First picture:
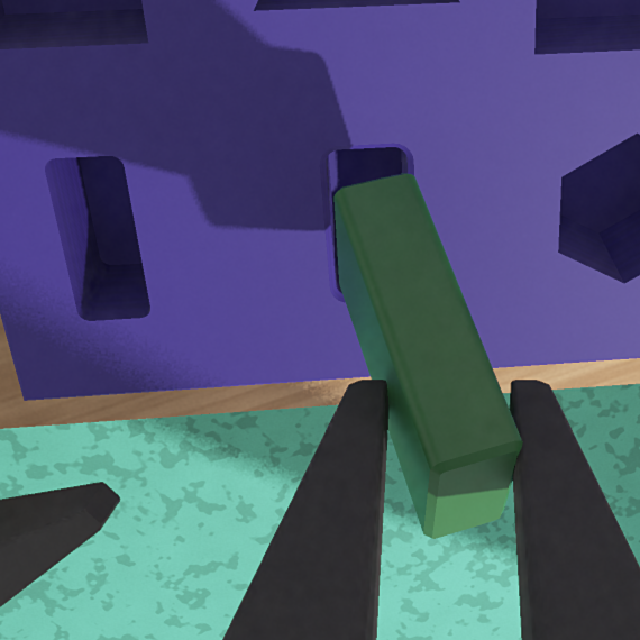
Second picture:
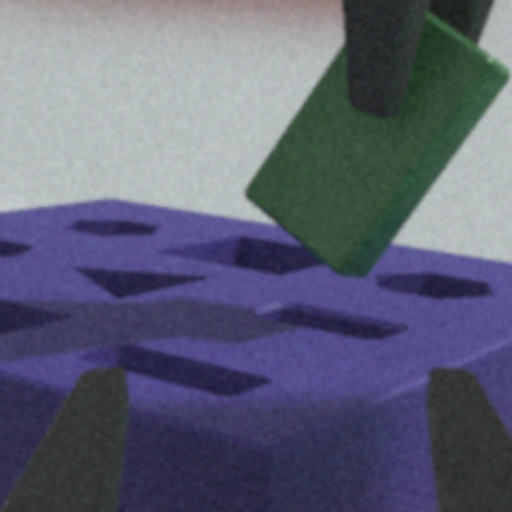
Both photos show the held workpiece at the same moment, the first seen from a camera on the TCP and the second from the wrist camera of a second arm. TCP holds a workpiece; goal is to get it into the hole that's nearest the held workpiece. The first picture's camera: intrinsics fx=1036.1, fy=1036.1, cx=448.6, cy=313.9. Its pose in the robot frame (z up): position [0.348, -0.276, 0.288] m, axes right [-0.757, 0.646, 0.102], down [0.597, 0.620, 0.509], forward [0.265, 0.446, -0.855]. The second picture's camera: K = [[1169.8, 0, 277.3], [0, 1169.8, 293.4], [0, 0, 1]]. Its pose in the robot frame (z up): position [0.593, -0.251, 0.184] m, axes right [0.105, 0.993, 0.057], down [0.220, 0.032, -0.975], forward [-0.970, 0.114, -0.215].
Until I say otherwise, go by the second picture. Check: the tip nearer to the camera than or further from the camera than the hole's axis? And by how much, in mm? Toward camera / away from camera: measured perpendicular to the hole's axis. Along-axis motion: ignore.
further, 3.4 mm
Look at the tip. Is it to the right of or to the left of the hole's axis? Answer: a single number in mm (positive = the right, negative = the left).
-5.1
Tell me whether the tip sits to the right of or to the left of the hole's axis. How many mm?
left, 5.1 mm
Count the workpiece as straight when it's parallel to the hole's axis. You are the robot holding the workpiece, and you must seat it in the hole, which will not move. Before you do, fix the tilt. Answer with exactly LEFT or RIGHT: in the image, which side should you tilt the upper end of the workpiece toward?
LEFT
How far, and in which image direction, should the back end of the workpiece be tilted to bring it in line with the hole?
31° to the left
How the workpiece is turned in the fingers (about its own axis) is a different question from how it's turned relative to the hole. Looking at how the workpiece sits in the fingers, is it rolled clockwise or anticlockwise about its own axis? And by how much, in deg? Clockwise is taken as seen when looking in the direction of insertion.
clockwise, 3°
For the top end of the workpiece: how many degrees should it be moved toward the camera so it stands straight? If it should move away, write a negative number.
-3°
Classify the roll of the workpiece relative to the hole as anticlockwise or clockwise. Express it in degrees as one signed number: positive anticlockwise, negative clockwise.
2
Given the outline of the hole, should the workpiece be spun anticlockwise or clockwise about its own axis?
clockwise
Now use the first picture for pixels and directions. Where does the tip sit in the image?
(373, 229)
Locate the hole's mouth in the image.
(370, 226)
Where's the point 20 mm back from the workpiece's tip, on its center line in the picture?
(414, 341)
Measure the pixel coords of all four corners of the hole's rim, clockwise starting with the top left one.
(325, 152), (407, 148), (412, 293), (336, 298)
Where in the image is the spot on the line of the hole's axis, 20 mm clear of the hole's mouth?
(375, 286)
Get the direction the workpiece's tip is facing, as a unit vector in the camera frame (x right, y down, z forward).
[-0.32, -0.82, 0.48]
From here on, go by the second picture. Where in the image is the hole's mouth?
(325, 319)
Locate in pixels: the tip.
(302, 237)
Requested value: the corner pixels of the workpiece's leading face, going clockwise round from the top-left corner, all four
(244, 196), (269, 203), (360, 278), (337, 275)
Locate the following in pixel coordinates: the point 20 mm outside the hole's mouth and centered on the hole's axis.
(333, 208)
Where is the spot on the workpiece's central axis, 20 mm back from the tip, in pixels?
(367, 145)
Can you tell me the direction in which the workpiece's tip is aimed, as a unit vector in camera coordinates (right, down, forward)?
[-0.56, 0.79, 0.24]
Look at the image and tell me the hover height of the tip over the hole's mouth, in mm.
13.8 mm
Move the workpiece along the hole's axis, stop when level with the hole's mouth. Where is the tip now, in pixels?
(297, 313)
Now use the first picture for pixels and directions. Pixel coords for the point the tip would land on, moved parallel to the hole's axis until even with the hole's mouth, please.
(370, 191)
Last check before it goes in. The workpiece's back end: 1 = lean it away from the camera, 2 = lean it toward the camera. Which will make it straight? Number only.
2
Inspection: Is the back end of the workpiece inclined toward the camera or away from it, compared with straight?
The back end is inclined 29° away from the camera.
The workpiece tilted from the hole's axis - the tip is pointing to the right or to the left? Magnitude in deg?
left, 13°
